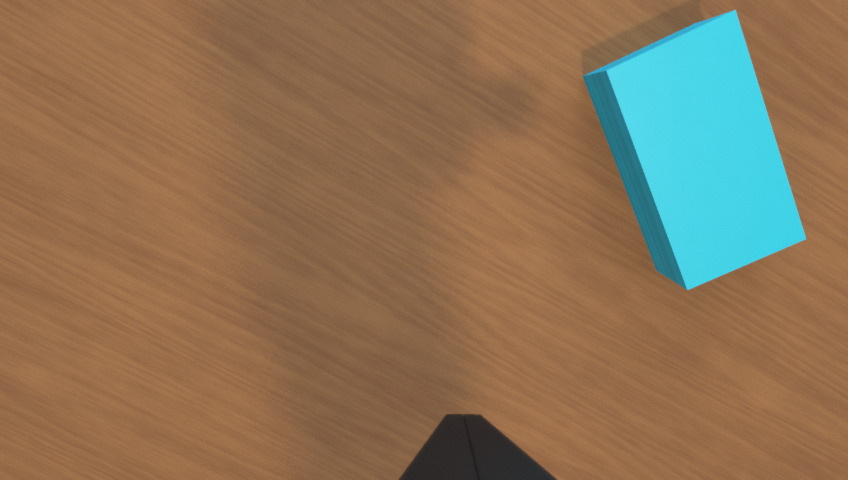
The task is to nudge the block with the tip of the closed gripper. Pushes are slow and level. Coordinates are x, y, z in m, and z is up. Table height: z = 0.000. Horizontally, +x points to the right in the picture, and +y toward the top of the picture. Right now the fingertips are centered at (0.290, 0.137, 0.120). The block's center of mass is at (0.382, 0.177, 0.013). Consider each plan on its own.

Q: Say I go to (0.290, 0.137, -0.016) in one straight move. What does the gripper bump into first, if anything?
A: The table

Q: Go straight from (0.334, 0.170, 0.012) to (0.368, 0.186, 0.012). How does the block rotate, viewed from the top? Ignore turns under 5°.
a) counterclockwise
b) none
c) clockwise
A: c

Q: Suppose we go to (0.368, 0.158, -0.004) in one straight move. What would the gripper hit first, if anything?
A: The block

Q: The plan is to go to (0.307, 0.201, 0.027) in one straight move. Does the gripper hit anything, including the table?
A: No

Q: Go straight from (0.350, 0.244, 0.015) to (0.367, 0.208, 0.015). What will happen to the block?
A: It slides along with almost no turn.

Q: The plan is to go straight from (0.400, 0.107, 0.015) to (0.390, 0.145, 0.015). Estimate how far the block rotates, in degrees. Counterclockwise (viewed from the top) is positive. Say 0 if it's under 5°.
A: 0
